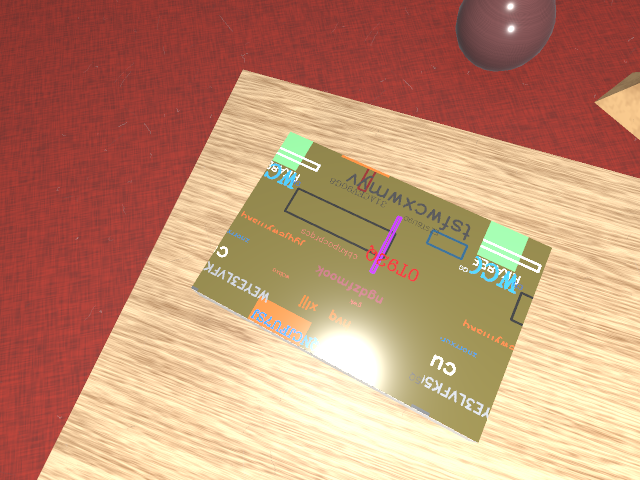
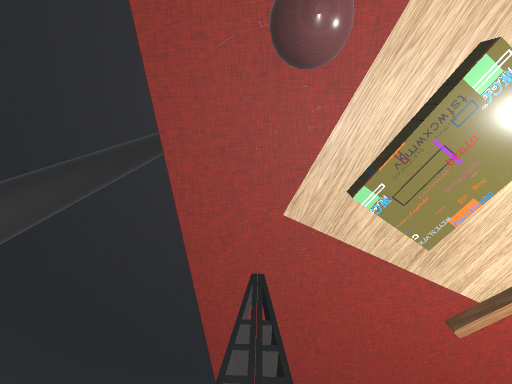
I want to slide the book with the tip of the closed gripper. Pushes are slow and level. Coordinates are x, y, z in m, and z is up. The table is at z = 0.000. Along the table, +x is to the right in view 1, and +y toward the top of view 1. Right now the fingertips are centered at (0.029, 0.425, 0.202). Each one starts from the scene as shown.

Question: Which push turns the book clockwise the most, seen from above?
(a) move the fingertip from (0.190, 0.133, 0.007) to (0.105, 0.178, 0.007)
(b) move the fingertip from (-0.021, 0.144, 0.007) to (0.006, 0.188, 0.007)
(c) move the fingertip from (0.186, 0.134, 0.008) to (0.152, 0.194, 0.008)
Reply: (b)
